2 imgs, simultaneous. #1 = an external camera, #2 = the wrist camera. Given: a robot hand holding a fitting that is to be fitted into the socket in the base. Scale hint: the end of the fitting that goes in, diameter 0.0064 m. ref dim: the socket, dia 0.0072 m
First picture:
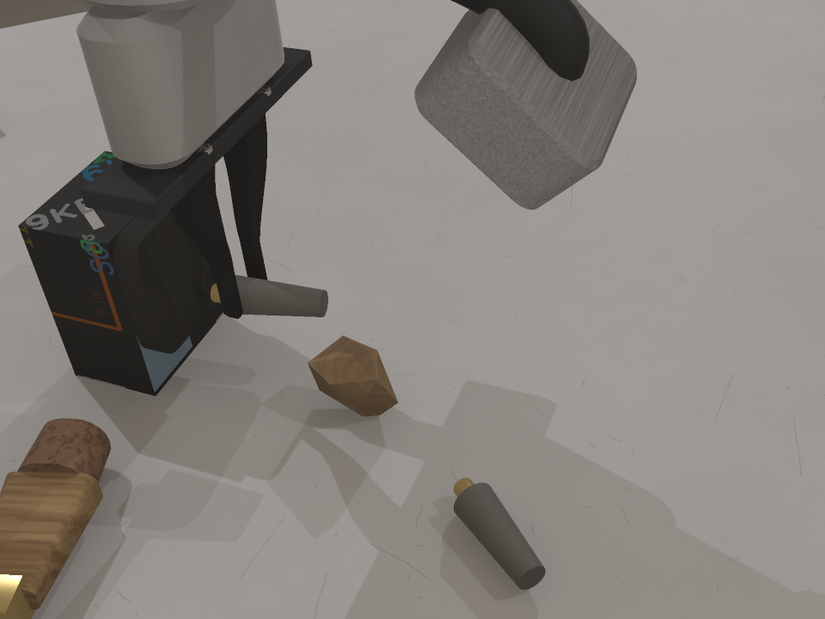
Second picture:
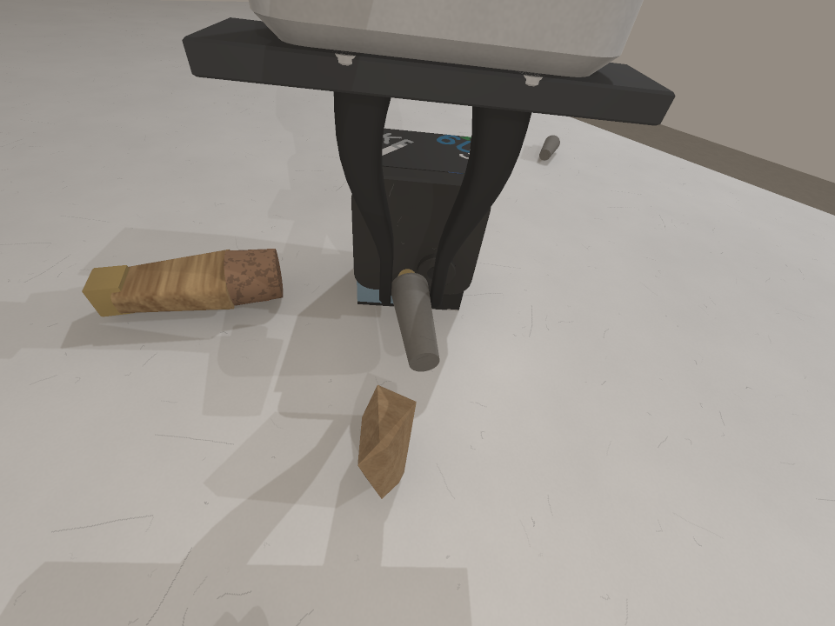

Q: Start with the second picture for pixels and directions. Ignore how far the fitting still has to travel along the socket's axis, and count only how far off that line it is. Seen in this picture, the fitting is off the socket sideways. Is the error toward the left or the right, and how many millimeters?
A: Toward the left, 10.9 mm
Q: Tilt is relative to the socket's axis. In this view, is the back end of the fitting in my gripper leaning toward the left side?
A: No
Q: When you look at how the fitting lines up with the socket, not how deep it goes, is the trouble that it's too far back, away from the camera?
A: No
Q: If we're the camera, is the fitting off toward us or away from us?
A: toward us
